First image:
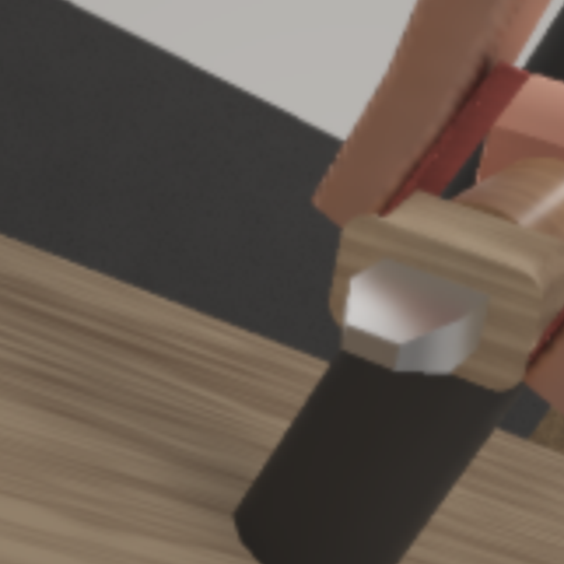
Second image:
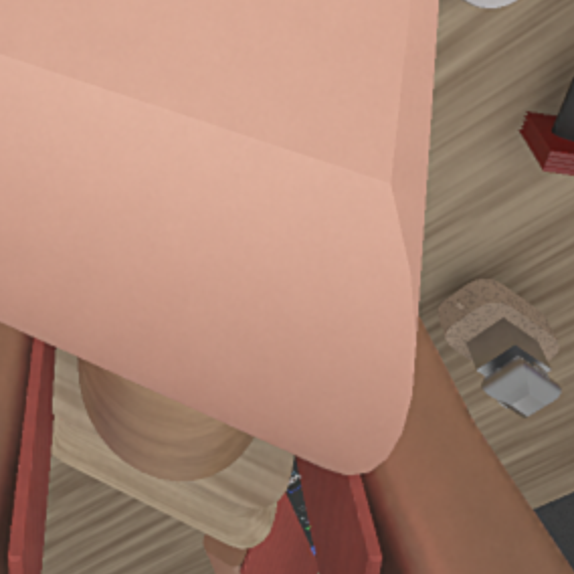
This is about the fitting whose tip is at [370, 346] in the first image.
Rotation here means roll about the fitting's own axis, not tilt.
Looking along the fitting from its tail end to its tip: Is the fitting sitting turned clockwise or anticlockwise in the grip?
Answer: Clockwise

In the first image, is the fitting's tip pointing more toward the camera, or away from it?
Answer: Toward

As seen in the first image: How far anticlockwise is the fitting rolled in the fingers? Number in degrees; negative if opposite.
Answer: +21

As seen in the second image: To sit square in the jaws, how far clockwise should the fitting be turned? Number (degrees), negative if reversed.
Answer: -21
